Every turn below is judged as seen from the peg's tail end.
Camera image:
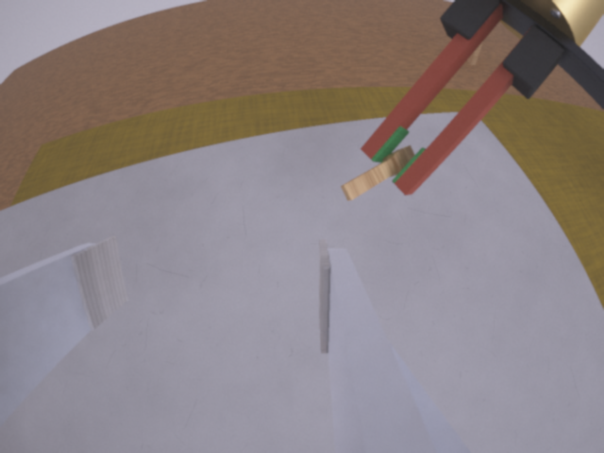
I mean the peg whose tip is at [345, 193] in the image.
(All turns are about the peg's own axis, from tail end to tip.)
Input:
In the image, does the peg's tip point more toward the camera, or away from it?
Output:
Toward
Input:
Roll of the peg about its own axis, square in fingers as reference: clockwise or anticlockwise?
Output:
Anticlockwise
